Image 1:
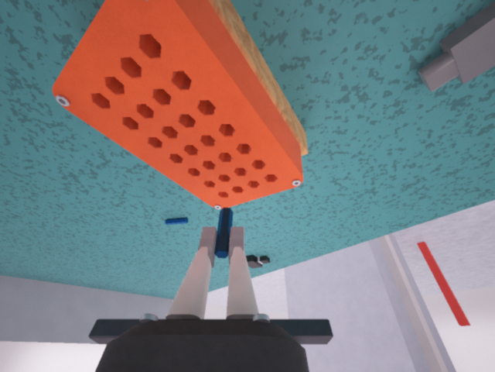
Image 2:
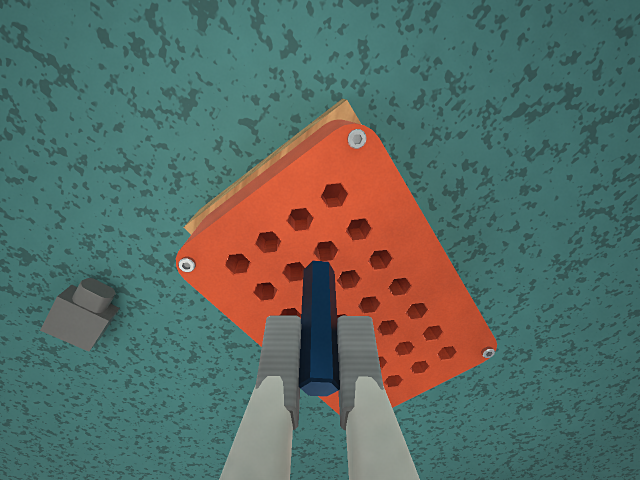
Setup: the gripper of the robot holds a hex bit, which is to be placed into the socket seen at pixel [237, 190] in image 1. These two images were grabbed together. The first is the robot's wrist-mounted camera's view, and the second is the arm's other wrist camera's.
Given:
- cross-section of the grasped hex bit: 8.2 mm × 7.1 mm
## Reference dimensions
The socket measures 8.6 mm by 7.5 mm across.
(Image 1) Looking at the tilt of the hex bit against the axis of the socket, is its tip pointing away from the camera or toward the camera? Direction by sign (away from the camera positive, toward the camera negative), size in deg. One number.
16
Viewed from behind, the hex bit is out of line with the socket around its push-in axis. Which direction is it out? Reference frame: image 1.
Clockwise
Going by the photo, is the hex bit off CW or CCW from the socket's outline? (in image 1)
It's off 11° CW.
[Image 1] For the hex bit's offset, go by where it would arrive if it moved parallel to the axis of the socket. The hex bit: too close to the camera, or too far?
Too close
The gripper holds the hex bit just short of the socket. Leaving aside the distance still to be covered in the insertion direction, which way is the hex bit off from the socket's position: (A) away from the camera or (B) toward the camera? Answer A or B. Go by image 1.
B
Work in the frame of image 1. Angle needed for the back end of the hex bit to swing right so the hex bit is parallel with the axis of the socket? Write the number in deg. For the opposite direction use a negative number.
-3
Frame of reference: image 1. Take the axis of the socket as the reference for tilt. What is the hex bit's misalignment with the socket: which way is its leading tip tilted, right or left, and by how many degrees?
Left, 3 degrees
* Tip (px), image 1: (226, 210)
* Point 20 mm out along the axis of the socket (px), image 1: (234, 215)
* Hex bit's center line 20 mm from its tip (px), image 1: (223, 237)
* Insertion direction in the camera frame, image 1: [0.09, -0.81, 0.59]
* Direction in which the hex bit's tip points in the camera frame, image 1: [0.00, -0.63, 0.78]
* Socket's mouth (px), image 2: (300, 220)
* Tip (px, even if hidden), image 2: (319, 269)
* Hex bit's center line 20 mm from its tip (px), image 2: (319, 338)
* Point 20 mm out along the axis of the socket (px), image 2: (302, 248)
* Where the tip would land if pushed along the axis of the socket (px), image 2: (313, 237)
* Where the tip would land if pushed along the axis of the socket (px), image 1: (231, 184)
